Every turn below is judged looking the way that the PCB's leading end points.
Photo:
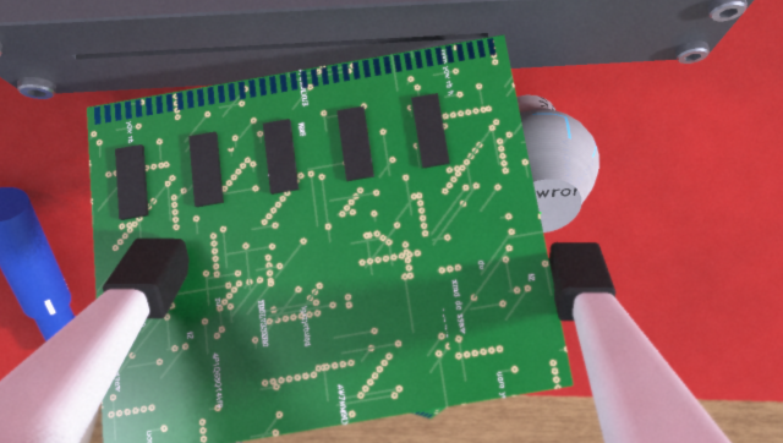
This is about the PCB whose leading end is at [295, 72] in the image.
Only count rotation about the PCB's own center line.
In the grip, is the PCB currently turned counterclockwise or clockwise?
Counterclockwise
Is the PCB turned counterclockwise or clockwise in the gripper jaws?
Counterclockwise
